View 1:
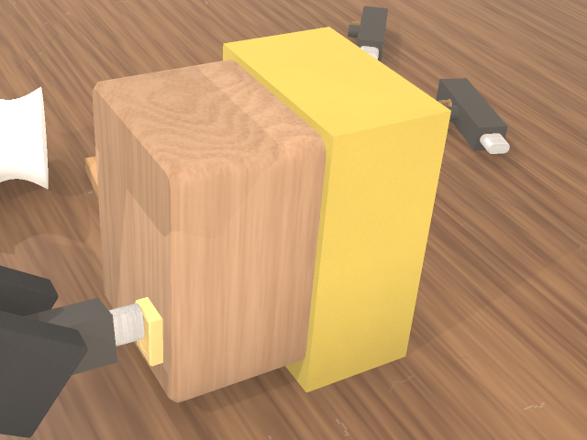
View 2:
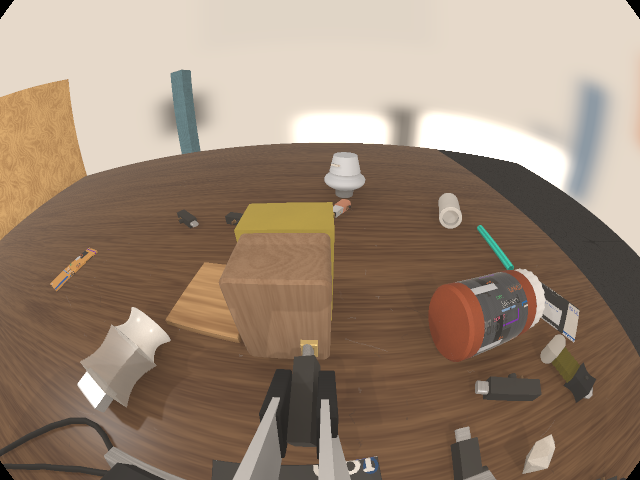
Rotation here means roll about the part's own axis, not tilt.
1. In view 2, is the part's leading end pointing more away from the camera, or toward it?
Away

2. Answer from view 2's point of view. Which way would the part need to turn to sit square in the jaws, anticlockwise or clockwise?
Clockwise
